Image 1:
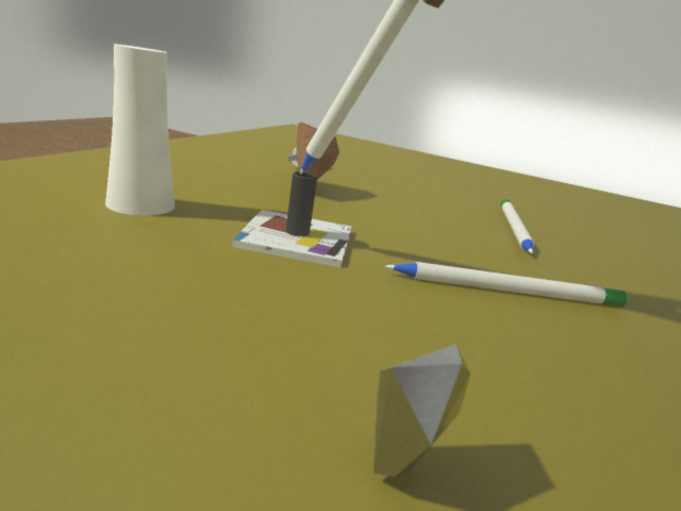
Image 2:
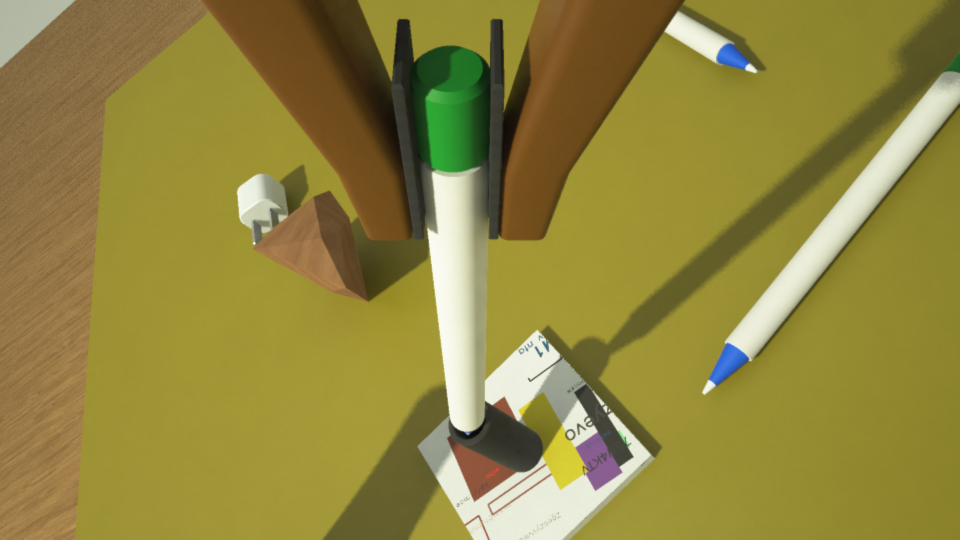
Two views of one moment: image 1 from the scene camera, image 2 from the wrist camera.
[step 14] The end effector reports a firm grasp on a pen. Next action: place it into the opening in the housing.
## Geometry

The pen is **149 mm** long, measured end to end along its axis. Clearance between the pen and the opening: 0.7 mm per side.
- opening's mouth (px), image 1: [305, 174]
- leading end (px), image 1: [300, 174]
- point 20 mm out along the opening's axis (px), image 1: [309, 142]
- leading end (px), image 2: [468, 432]
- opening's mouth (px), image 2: [469, 420]
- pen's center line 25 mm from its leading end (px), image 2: [466, 406]
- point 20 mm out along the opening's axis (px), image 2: [435, 401]
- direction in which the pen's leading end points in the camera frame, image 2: [0.00, 0.51, 0.86]
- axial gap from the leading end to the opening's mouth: 0.4 mm
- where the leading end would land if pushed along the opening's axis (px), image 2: [468, 433]
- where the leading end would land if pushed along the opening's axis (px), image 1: [300, 175]

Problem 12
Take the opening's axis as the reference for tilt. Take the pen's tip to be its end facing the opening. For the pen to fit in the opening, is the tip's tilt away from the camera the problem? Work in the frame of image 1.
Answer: Yes

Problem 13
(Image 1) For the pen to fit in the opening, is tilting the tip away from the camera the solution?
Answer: No

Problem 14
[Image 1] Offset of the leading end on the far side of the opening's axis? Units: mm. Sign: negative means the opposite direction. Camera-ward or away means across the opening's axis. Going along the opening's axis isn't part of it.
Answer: -2.9

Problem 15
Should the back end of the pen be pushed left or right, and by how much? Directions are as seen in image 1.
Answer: Left, 20°

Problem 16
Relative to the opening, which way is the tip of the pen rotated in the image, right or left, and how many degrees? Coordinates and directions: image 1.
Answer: Left, 20 degrees
